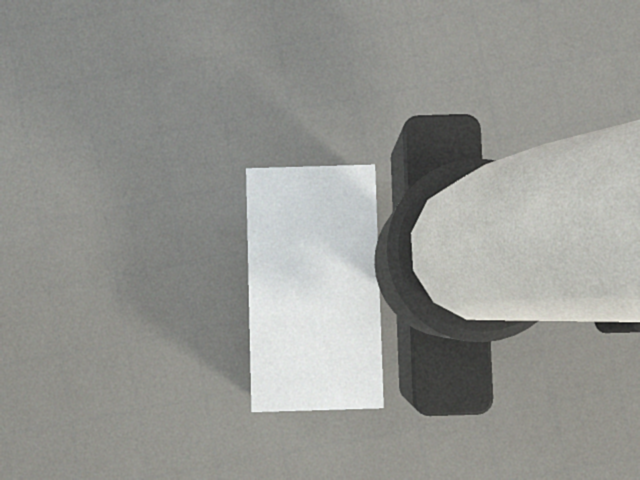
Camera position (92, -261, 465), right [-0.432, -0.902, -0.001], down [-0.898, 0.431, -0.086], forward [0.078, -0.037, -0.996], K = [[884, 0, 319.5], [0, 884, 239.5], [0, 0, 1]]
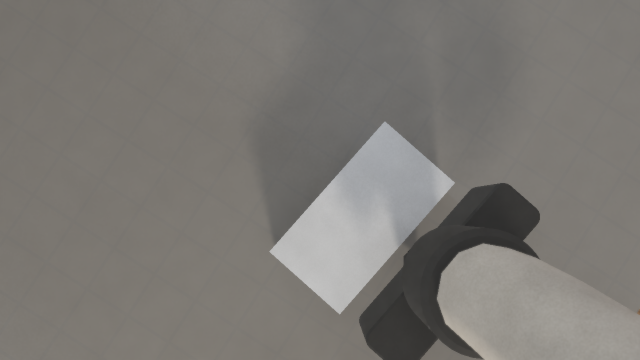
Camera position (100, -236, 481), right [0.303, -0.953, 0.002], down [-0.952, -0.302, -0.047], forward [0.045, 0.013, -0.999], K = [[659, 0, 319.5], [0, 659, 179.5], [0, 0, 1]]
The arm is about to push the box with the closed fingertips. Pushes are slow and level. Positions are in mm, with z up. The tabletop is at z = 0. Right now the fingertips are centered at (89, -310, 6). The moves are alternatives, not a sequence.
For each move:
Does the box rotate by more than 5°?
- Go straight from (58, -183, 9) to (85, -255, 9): Yes.
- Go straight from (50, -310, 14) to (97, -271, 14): No.
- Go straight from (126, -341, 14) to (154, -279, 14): Yes.
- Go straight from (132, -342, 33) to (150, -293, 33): Yes.
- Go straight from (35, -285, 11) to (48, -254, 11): Yes.
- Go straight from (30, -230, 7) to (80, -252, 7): No.
